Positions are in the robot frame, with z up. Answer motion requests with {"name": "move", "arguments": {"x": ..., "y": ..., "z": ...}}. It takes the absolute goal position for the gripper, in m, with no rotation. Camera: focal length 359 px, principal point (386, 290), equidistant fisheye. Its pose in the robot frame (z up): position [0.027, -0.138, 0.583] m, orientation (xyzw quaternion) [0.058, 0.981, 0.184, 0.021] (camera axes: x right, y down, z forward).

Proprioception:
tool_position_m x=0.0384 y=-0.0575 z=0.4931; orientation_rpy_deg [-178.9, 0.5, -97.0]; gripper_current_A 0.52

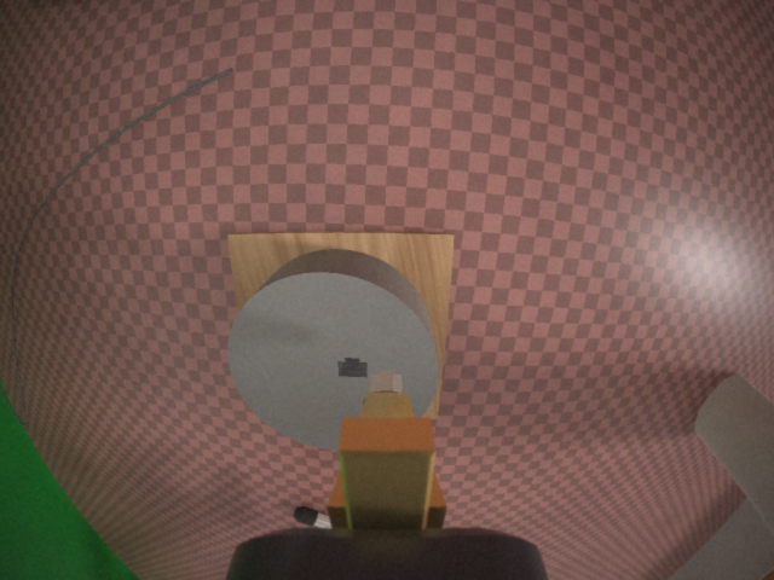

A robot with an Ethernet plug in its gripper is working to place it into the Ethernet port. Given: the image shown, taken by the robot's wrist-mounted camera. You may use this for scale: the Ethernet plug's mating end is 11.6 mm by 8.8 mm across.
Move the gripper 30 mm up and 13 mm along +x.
{"name": "move", "arguments": {"x": 0.0514, "y": -0.0575, "z": 0.5231}}
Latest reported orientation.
[-178.9, 0.5, -97.0]
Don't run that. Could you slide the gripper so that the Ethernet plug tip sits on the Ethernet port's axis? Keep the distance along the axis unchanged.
{"name": "move", "arguments": {"x": 0.0556, "y": -0.0481, "z": 0.4931}}
